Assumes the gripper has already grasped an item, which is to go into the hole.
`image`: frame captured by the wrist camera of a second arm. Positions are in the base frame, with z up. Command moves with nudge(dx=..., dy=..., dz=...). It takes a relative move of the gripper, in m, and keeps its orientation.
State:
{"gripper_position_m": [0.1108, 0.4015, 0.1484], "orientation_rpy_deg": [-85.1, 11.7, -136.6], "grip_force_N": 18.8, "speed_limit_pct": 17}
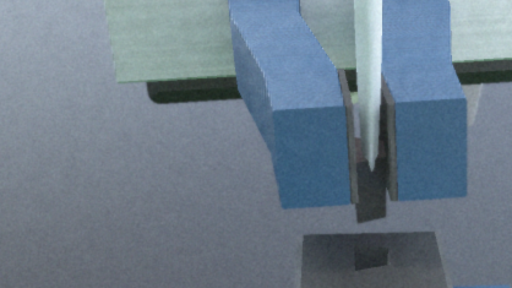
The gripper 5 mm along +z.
nudge(dx=0.0000, dy=0.0000, dz=0.0050)
